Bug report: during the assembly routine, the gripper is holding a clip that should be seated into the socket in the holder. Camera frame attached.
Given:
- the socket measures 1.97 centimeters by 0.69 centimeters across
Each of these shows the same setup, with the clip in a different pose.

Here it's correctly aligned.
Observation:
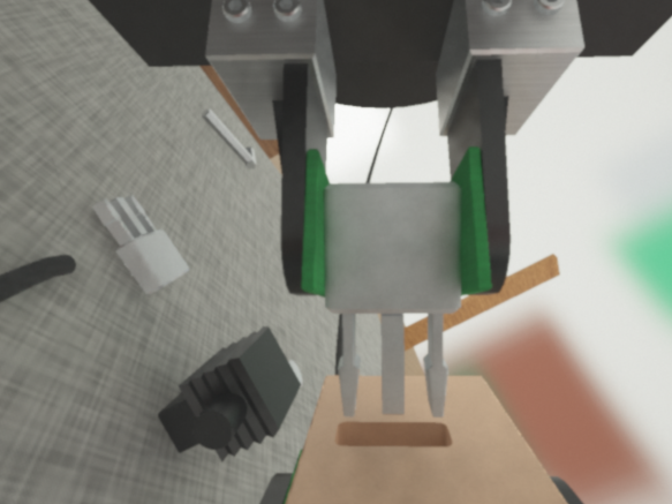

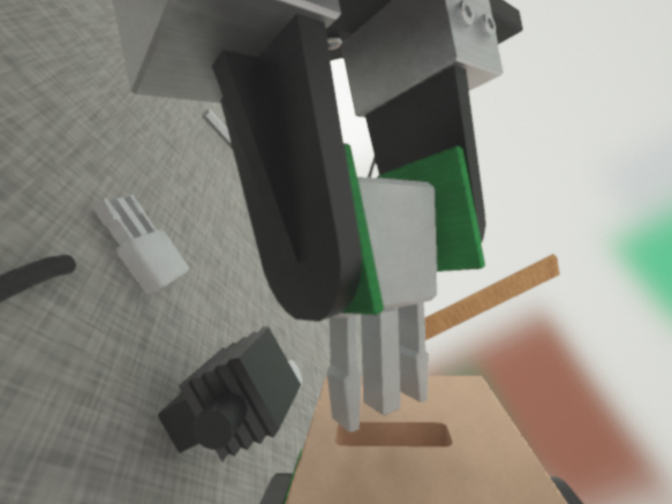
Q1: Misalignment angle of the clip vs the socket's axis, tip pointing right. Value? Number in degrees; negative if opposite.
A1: 1.3
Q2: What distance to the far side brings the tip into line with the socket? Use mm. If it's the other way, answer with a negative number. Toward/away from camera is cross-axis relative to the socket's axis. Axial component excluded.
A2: 1.3
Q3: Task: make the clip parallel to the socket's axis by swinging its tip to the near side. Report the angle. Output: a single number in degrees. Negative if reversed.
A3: -2.5
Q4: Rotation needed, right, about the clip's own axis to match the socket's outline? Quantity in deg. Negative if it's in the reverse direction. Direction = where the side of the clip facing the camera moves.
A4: -37.5
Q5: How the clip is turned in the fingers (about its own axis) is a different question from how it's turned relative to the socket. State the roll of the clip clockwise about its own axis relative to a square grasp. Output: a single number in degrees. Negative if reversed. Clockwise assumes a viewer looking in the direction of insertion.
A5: 7.2

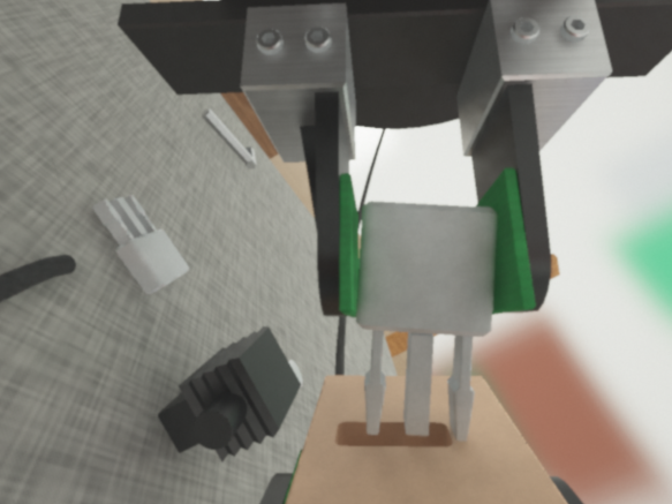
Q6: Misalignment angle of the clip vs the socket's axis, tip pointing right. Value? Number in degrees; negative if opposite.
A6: -3.5
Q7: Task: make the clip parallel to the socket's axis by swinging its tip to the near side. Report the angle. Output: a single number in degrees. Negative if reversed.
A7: -2.5
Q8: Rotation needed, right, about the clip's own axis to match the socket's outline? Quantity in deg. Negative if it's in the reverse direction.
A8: 0.0
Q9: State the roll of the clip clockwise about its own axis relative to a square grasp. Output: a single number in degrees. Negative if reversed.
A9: -0.1

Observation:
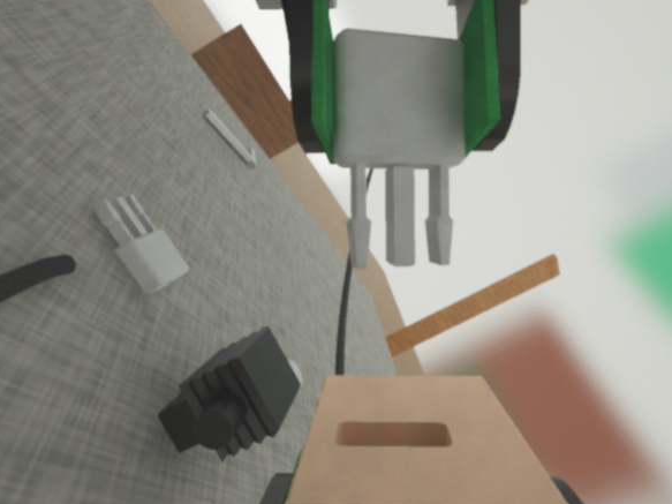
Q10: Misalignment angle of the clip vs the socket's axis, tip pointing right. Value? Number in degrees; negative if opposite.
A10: 0.3
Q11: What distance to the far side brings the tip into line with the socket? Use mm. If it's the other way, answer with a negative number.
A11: -2.3
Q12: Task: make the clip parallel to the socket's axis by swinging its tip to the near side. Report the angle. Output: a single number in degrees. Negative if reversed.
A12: 0.0
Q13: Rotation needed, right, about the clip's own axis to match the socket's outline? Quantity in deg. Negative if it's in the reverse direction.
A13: -13.8
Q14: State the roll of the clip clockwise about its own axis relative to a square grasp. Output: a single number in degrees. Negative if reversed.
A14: -13.2

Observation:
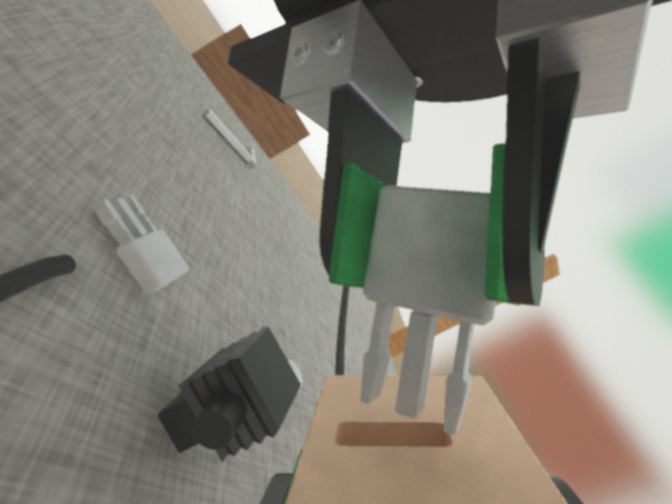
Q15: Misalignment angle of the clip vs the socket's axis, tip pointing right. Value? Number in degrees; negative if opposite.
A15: -9.5
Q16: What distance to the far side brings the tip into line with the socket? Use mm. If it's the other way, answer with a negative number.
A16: 0.2
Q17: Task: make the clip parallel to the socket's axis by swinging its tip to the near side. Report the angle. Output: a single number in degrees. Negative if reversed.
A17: -7.4
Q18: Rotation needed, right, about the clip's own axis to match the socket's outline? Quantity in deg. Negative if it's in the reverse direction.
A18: 22.9
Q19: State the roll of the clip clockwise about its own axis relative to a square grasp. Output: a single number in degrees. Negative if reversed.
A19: -8.0

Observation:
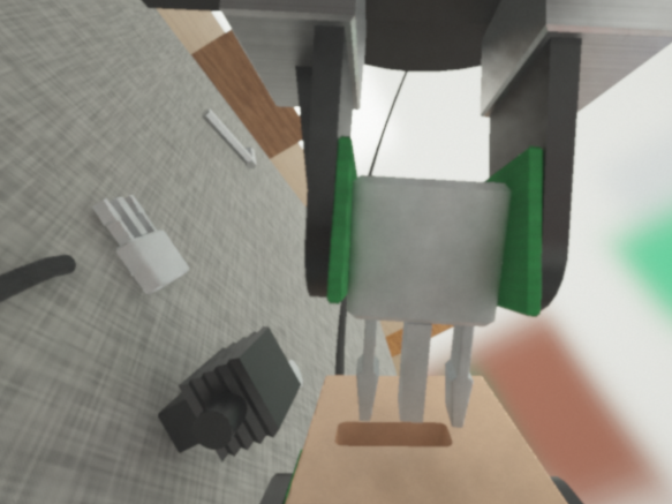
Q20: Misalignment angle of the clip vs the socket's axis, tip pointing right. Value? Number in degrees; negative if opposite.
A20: -4.5
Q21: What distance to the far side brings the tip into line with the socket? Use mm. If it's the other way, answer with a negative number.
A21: 2.1
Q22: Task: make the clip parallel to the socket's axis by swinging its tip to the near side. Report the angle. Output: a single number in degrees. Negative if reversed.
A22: 7.3
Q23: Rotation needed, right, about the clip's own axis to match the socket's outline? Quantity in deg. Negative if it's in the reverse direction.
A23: -0.5
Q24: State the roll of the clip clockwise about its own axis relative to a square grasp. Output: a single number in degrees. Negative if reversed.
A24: -0.5
